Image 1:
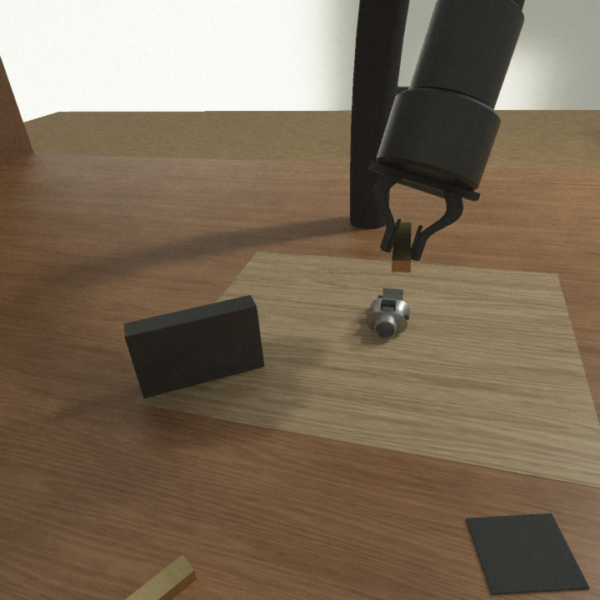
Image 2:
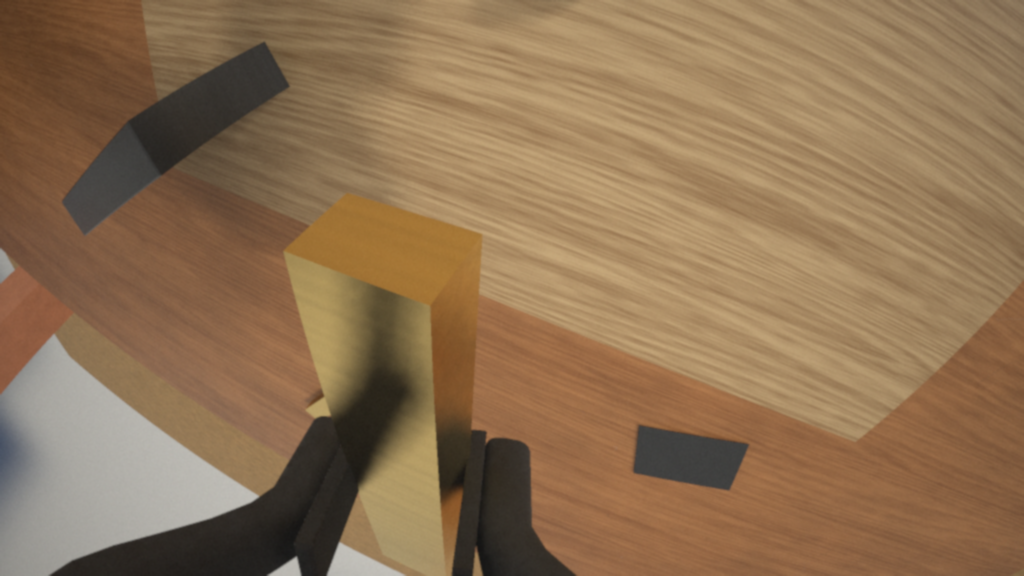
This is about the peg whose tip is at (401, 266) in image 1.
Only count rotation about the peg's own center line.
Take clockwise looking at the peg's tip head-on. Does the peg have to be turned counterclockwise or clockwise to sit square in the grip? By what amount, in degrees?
clockwise, 18.3 deg
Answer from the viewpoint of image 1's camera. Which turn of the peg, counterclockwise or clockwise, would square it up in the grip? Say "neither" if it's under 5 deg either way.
clockwise
